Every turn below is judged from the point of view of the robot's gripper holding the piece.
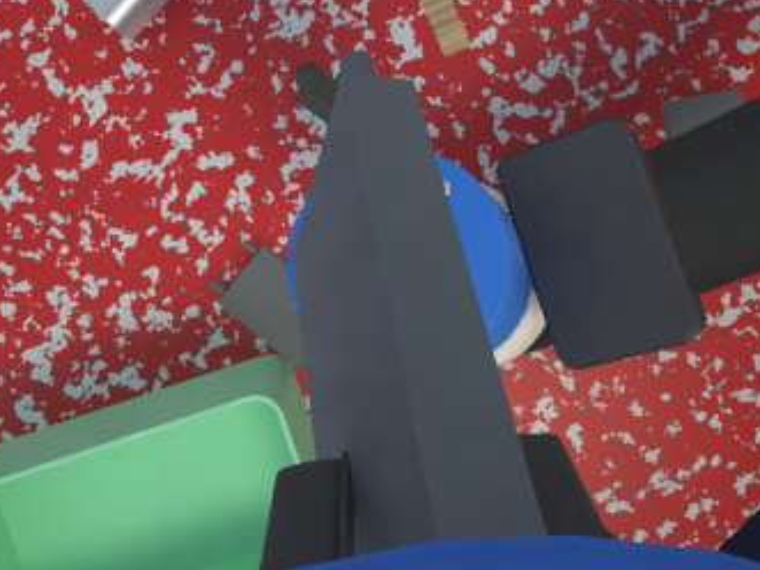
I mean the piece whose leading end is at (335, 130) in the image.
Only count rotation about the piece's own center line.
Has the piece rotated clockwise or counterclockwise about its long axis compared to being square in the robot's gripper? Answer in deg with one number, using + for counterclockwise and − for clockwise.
-19
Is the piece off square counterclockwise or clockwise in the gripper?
clockwise
